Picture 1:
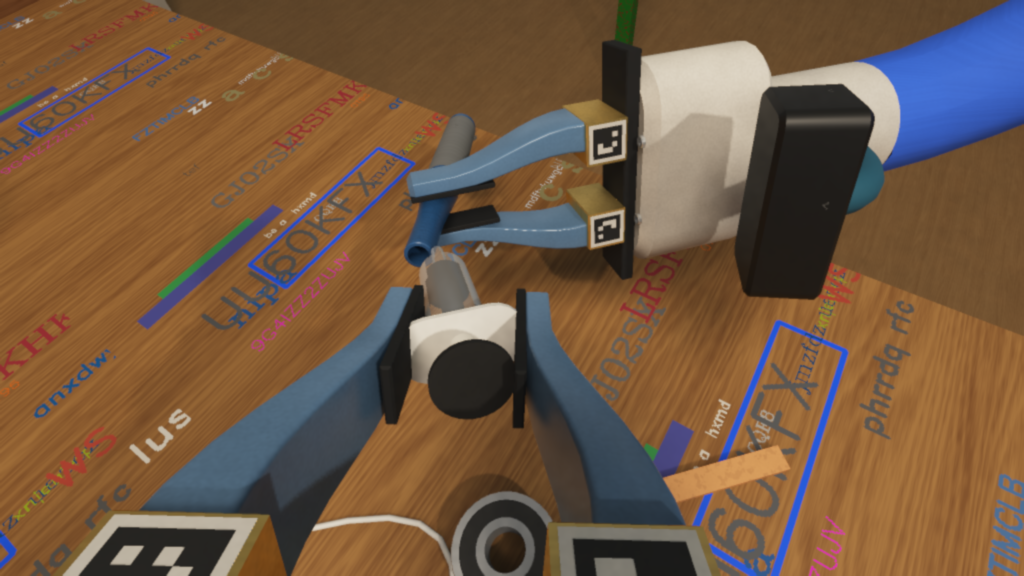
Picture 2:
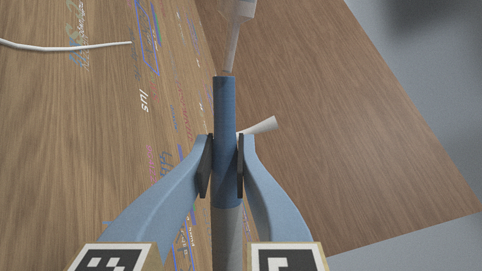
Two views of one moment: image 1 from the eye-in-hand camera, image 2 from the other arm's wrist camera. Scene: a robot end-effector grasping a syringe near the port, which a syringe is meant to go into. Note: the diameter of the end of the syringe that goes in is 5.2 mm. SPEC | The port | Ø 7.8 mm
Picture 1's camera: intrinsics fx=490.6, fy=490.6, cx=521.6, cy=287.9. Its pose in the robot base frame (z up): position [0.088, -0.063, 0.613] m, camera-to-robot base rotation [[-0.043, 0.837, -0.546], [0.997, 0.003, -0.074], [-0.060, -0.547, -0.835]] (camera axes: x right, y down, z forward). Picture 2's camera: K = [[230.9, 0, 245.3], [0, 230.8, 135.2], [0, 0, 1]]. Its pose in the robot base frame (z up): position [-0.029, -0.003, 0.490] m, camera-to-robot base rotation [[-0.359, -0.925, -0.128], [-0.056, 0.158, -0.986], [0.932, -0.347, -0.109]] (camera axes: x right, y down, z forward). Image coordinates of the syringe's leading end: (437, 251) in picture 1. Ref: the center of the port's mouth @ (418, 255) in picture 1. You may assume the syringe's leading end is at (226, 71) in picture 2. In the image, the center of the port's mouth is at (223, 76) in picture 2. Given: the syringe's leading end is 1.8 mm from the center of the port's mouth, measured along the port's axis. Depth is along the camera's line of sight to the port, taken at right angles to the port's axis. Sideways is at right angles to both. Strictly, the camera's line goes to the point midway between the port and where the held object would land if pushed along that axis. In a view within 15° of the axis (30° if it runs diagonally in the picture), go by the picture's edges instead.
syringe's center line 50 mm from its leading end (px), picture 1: (454, 313)
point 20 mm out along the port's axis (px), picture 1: (407, 288)
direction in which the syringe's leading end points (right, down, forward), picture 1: [-0.24, -0.38, 0.89]
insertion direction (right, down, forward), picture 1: [0.00, -0.58, 0.81]
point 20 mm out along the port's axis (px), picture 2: (222, 30)
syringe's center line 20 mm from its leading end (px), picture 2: (234, 20)
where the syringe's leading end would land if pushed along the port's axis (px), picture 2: (226, 75)
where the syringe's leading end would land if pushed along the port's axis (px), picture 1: (437, 249)
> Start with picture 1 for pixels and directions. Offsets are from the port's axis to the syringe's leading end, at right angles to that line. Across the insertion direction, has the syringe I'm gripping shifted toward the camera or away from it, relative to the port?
It has shifted toward the camera.
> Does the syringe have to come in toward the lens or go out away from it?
out
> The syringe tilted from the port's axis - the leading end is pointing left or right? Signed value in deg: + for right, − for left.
-9
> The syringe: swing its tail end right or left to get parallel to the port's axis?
left
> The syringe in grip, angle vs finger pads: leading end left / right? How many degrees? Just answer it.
left, 14°
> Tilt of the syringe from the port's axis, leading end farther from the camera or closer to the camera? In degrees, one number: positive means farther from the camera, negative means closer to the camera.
17
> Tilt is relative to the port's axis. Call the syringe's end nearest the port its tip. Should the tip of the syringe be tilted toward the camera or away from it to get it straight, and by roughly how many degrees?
Toward the camera, 17°
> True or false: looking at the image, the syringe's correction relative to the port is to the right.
False
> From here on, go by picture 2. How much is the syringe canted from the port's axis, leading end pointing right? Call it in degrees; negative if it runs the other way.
-10
